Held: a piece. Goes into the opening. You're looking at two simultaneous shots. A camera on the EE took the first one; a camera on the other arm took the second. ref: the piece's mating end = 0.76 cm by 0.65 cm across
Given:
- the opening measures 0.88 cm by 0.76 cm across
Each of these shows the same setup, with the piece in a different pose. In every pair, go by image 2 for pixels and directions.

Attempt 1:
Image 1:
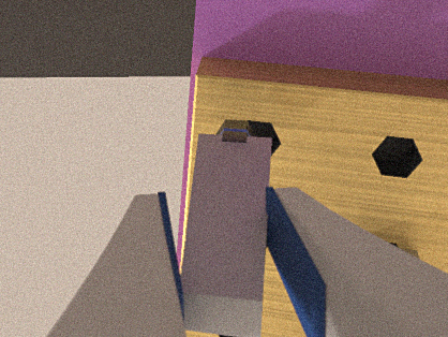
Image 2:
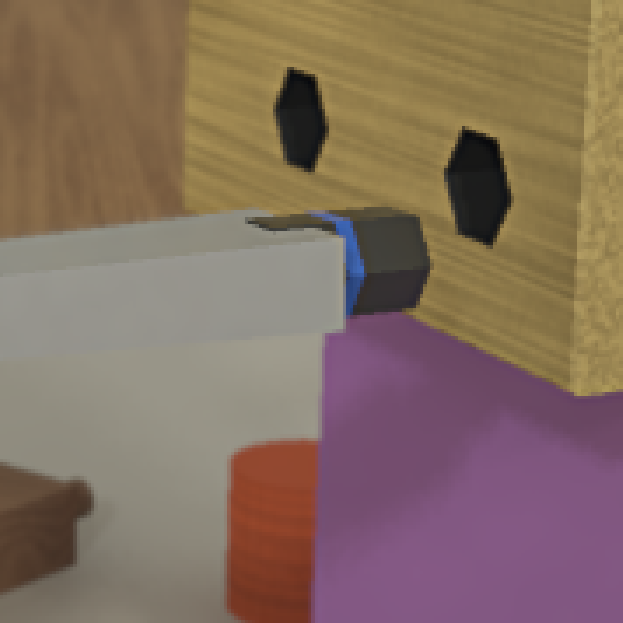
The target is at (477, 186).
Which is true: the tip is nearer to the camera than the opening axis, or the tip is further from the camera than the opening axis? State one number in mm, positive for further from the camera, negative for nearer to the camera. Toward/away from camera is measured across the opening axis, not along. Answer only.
-3.1

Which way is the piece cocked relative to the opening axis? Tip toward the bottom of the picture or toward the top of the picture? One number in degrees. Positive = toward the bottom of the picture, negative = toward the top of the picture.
0

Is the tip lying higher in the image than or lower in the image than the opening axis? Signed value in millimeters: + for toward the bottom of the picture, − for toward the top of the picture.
4.3

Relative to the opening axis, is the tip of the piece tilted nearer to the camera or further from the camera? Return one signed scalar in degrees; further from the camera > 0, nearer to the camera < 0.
0

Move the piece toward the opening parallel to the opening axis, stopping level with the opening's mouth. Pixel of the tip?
(508, 245)

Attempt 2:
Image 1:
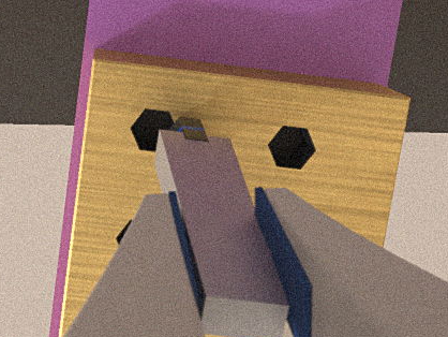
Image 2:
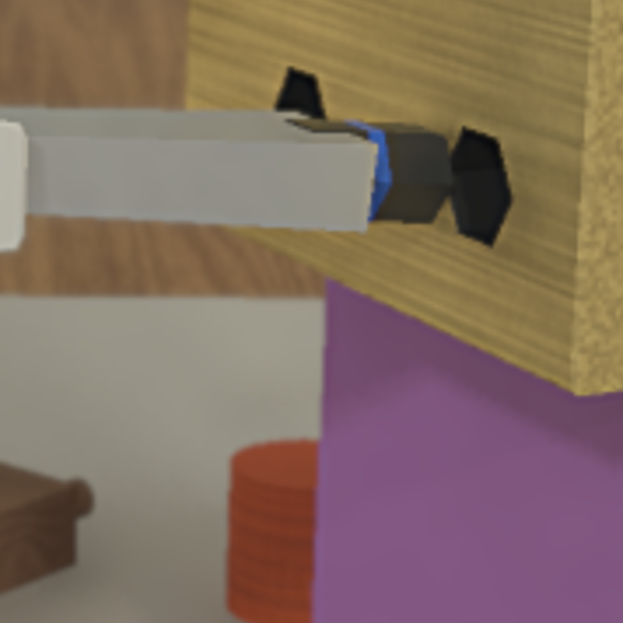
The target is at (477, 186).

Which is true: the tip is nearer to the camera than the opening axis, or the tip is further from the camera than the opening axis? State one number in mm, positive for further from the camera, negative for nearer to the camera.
5.7

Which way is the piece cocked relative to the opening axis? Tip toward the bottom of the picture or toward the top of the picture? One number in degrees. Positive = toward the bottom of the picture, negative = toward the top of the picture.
6

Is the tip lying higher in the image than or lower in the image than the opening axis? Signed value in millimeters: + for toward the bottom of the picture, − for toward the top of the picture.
-1.2

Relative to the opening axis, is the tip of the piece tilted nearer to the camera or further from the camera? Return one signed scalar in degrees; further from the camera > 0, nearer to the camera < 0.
1

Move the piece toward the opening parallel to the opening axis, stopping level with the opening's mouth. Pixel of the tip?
(433, 173)

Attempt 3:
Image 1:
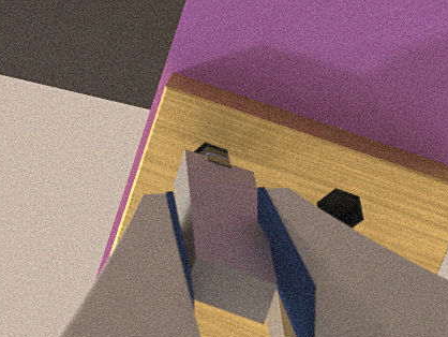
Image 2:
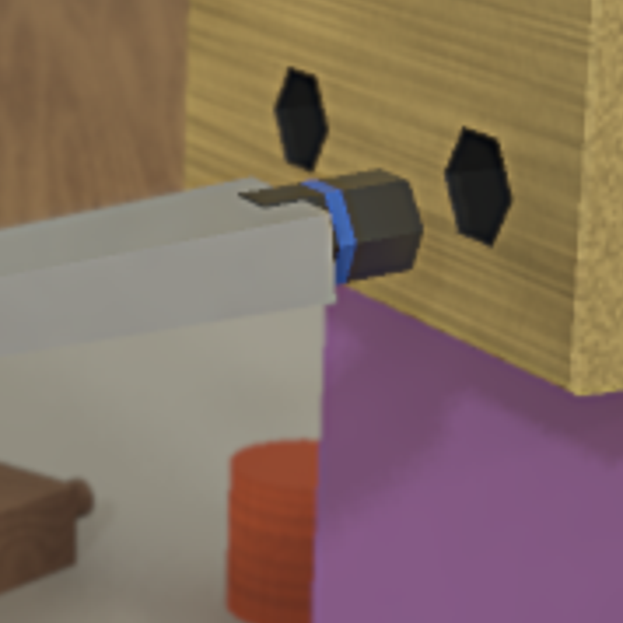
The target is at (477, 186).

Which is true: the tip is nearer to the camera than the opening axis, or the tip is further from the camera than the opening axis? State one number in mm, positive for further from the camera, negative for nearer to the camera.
0.6

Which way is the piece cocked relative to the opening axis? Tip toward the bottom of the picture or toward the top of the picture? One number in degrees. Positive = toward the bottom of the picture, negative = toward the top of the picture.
-4

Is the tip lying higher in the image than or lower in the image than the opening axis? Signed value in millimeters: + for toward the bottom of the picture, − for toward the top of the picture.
1.7

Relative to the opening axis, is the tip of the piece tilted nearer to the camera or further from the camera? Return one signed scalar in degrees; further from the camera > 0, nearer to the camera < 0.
-4

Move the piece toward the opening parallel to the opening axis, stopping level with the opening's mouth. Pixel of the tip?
(475, 211)

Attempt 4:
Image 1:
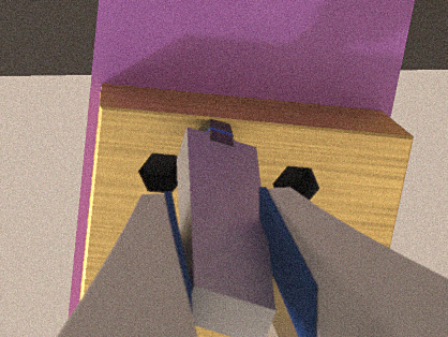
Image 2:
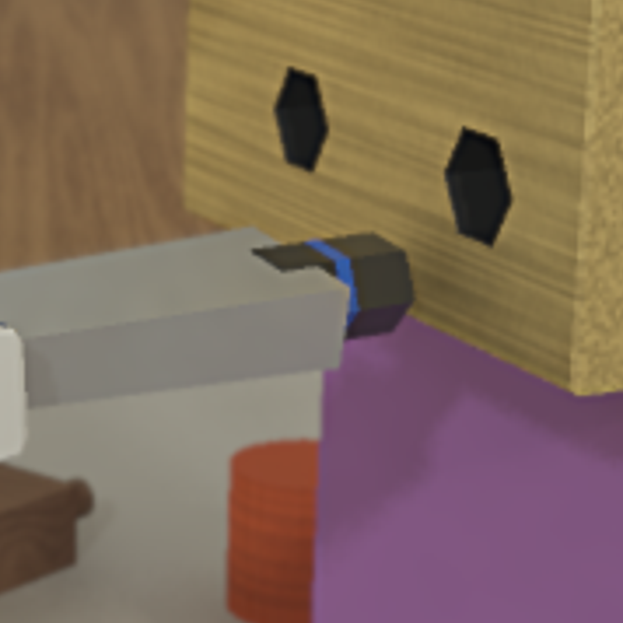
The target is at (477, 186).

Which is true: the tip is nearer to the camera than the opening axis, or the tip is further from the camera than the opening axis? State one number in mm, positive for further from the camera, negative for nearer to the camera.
10.6

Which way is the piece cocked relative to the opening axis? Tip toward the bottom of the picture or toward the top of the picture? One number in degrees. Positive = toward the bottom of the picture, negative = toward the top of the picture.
-2

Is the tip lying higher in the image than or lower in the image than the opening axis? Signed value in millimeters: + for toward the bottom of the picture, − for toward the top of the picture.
6.1

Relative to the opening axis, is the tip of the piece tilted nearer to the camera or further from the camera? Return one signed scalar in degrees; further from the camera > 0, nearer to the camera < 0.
7

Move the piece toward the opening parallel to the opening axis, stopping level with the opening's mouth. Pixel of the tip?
(408, 279)

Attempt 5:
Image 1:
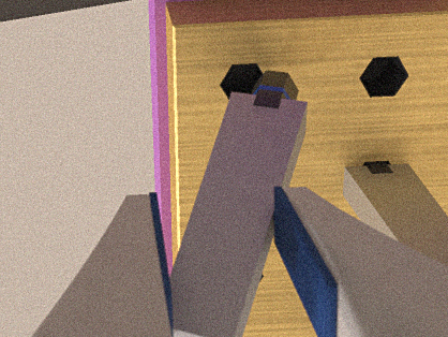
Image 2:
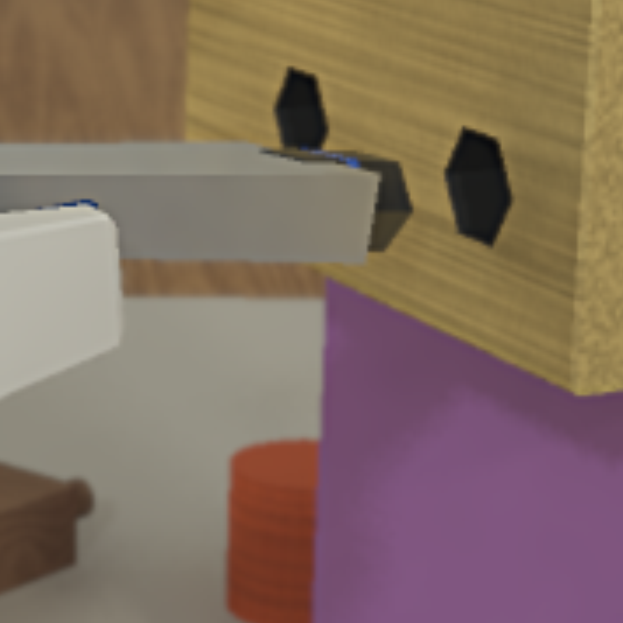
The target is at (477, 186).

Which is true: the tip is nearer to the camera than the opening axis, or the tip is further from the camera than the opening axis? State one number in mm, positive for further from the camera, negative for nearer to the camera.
4.8

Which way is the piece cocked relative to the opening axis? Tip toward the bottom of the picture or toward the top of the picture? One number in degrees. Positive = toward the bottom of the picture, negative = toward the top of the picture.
3

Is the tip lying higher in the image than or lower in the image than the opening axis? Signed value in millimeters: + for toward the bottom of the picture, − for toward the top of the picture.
0.4

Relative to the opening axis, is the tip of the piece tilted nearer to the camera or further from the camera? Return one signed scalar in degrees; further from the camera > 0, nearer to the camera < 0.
24

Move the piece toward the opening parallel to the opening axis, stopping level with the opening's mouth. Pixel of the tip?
(442, 195)

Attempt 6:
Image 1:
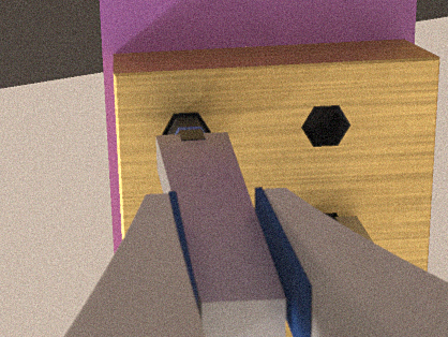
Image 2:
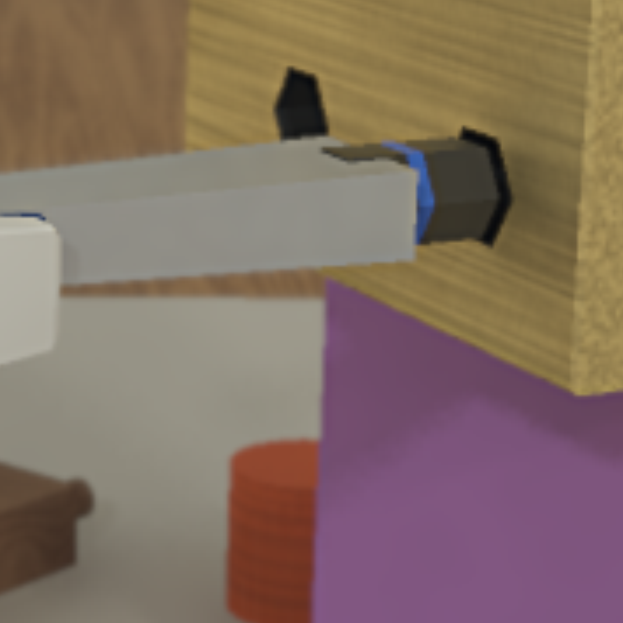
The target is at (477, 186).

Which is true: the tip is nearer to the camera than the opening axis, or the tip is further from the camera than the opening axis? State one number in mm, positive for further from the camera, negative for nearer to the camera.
0.0

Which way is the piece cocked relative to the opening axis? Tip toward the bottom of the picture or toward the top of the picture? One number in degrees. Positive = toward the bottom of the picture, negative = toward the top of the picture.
0

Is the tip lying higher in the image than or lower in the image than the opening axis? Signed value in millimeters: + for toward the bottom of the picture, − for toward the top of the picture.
0.0

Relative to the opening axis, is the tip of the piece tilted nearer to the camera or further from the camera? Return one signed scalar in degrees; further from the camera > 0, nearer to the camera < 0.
0

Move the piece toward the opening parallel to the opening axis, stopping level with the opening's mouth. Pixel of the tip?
(477, 186)
